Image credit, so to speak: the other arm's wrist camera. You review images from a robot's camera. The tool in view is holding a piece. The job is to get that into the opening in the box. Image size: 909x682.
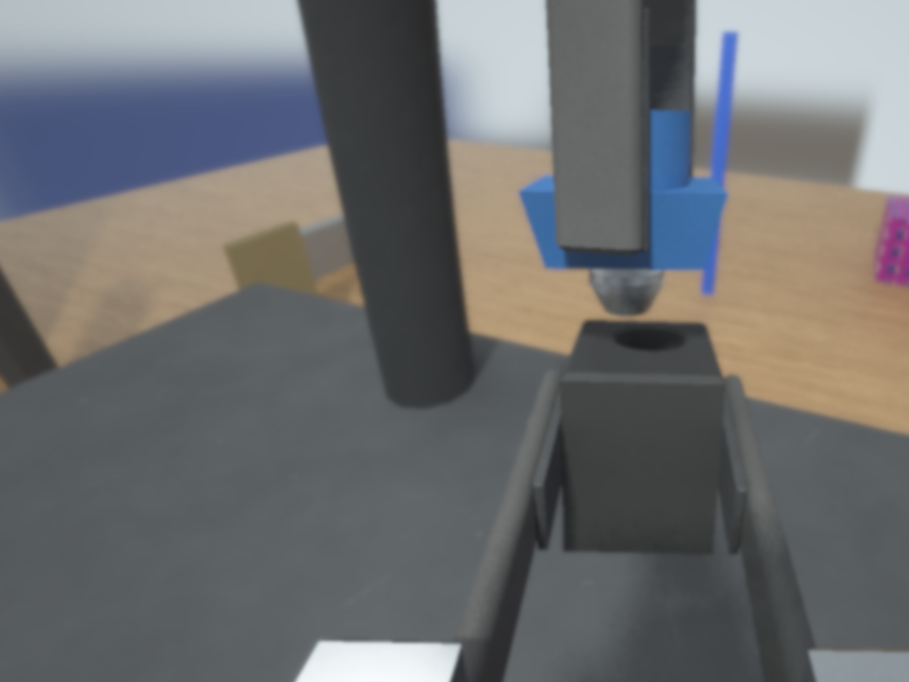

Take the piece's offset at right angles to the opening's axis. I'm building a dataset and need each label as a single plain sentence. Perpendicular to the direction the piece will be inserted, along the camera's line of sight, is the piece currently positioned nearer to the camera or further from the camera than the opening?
It is positioned nearer to the camera.

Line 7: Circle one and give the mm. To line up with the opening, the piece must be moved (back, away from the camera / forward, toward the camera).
Back, away from the camera, 9.4 mm

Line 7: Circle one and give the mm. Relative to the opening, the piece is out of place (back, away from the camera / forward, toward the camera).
Forward, toward the camera, 9.4 mm

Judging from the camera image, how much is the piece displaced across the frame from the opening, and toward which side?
5.1 mm toward the left

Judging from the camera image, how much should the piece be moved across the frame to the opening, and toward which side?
5.1 mm toward the right

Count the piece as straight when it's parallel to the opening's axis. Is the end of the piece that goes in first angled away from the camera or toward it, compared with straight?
away
